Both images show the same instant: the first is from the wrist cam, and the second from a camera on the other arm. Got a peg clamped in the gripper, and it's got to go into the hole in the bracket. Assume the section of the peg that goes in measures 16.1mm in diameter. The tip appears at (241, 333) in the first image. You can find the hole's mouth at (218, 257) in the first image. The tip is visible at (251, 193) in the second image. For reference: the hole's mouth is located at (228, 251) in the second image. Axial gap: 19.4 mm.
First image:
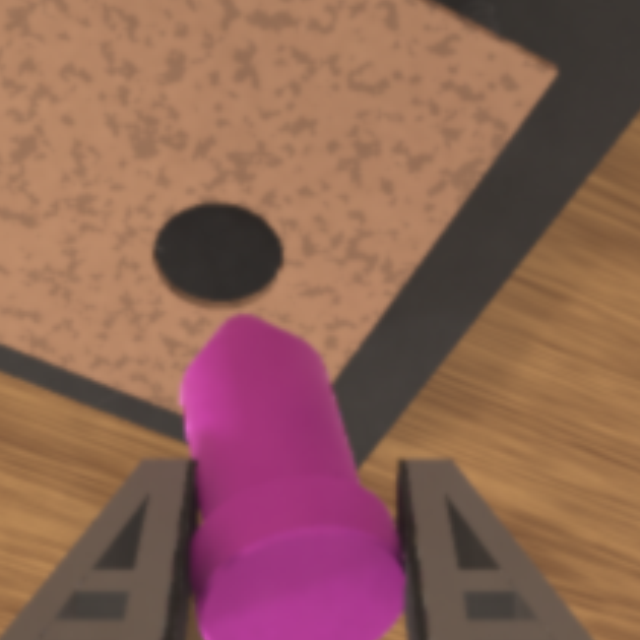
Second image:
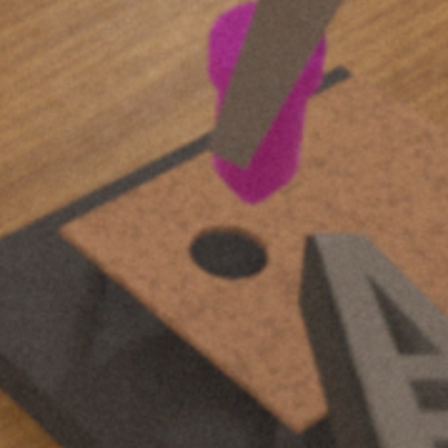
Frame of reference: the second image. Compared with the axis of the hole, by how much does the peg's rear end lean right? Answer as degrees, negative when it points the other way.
-2.2

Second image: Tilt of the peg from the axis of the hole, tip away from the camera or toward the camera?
away

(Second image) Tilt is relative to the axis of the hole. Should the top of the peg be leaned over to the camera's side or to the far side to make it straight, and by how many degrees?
To the far side, 9.8 degrees.

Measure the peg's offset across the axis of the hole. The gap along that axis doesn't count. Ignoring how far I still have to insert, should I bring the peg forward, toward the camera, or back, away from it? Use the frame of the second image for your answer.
I should bring it back.

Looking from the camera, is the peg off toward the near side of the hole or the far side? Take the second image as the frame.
Near side

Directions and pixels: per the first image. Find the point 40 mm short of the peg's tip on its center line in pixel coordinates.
(303, 598)

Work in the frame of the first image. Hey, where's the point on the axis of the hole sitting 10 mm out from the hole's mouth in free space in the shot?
(214, 306)

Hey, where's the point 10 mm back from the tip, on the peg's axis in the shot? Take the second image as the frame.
(255, 159)

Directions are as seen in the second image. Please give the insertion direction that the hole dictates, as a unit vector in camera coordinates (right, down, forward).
[-0.03, 0.76, 0.65]

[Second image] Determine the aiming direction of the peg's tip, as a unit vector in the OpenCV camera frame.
[0.04, 0.64, 0.76]

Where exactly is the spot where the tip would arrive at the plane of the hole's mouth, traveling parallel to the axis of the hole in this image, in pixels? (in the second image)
(239, 267)

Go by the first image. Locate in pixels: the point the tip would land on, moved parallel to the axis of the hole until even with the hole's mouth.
(246, 235)

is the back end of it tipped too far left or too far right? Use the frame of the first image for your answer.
right

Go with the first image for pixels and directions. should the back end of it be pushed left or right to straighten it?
left

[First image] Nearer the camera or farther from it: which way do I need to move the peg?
Farther from it.
